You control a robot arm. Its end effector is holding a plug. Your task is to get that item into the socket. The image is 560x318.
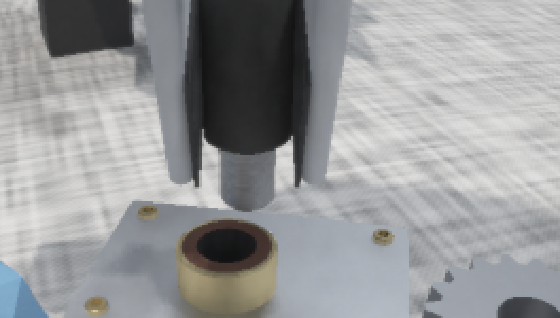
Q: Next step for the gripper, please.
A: Shift the plug 3.8 mm left and 8.5 mm towards the camera. Then slide it straight in.
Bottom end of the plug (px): (247, 202)
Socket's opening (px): (226, 245)
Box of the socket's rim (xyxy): [196, 228, 257, 263]
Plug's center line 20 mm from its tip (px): (247, 103)
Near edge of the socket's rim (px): (226, 263)
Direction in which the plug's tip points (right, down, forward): [0.00, 0.83, 0.56]
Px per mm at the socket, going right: 5.5
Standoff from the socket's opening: 3.9 mm
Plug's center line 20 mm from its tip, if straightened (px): (247, 104)
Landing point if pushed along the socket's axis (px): (247, 219)
